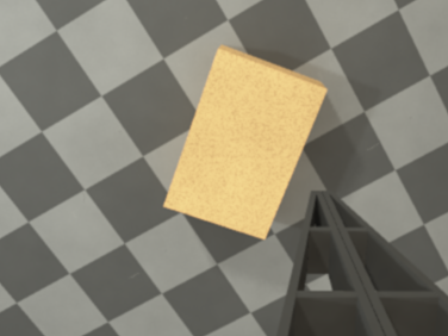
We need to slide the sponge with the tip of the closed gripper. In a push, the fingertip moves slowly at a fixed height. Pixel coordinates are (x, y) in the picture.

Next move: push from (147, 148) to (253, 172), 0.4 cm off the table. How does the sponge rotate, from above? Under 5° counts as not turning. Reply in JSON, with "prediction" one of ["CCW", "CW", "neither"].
{"prediction": "CCW"}
